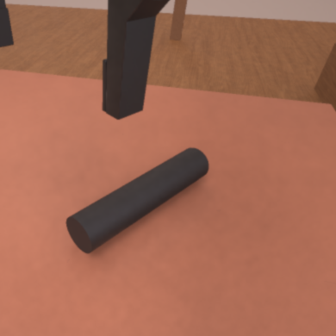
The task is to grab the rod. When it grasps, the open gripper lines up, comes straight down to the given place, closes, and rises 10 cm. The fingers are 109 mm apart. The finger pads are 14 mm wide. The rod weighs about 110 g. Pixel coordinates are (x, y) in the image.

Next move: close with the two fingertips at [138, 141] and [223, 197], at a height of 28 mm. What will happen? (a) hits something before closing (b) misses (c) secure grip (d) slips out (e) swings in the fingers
d
